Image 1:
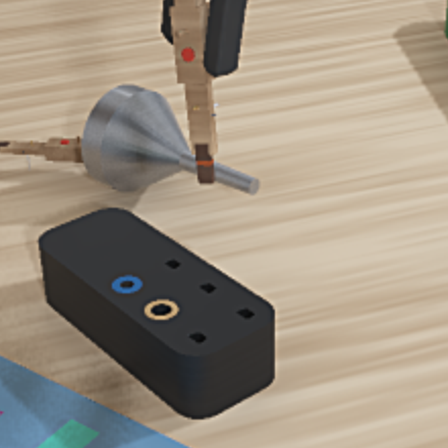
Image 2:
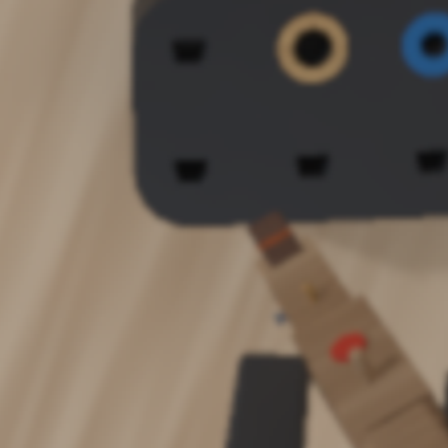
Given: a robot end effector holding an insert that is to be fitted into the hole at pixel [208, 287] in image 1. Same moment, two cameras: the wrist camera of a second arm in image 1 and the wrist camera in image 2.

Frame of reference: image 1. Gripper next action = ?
Tilt the insert's back end 3° to the right and 10° nearer to the camera, pivoting on its tip. Roll it 25° clockwise, as seen from its back end. Move the insert 0.8 mm to the left and 11.6 mm further from the camera. Then slide it straight in.
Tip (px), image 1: [207, 182]
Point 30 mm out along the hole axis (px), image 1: [204, 194]
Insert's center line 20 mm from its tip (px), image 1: [200, 105]
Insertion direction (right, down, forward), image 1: [0.04, 0.86, 0.52]
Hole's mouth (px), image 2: [312, 166]
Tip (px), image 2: [266, 228]
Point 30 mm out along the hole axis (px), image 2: [342, 247]
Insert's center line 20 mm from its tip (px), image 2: [319, 310]
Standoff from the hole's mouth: 40.0 mm
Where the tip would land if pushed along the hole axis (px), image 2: [240, 123]
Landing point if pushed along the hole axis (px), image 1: [212, 311]
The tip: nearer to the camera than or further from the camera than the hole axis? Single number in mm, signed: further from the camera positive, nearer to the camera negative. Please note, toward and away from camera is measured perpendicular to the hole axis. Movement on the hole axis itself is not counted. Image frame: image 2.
-8.9
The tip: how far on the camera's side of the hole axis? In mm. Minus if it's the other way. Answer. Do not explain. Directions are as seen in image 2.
8.9
